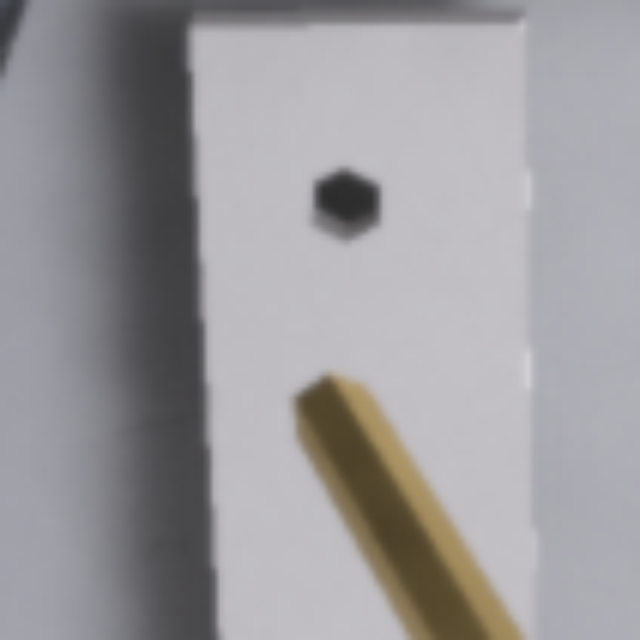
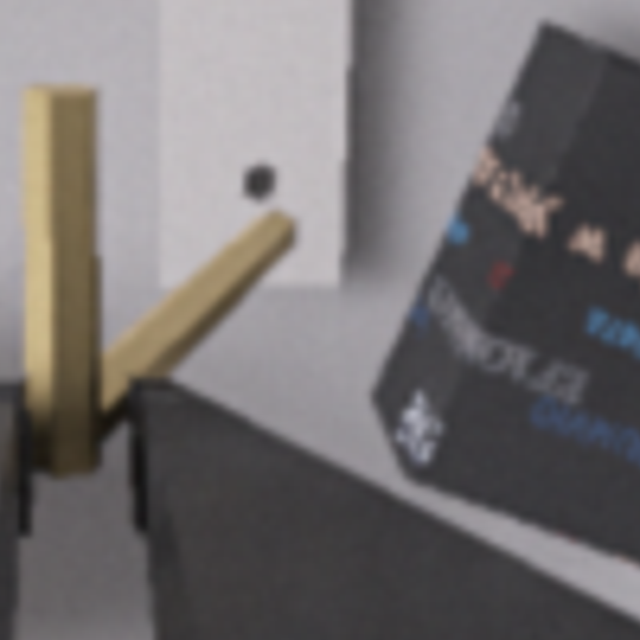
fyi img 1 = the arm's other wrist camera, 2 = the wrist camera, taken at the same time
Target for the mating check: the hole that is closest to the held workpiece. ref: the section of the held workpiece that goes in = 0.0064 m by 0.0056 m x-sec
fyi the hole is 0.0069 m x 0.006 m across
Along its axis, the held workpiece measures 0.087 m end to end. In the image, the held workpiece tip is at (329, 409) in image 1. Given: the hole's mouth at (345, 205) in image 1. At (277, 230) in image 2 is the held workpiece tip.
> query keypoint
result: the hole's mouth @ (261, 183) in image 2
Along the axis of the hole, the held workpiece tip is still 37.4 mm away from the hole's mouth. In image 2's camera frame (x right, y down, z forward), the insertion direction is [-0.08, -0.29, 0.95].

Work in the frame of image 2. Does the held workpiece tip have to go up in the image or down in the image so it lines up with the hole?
down
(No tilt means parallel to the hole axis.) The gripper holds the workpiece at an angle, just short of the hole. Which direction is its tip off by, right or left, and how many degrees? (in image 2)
Right, 17 degrees
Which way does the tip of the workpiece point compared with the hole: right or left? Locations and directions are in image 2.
Right
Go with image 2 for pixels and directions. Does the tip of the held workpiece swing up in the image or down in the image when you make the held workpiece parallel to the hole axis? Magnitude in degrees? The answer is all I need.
up, 2°
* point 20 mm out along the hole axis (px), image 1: (330, 294)
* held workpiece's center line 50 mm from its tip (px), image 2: (173, 329)
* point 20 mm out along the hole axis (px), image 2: (273, 214)
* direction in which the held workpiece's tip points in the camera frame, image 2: [0.23, -0.25, 0.94]
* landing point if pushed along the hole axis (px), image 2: (255, 170)
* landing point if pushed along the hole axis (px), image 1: (357, 227)
